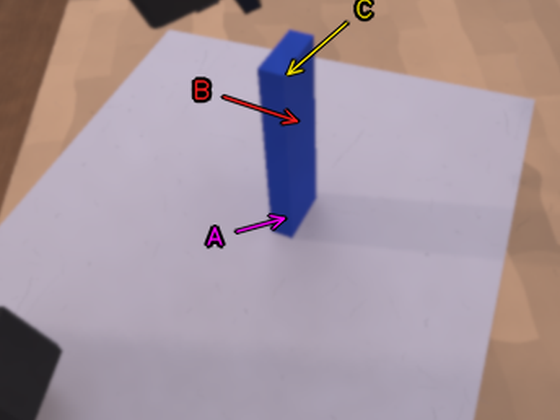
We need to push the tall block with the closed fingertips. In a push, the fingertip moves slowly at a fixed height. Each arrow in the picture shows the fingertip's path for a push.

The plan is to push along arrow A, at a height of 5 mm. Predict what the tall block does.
It slides, and turns counterclockwise by about 25° (seen from above).
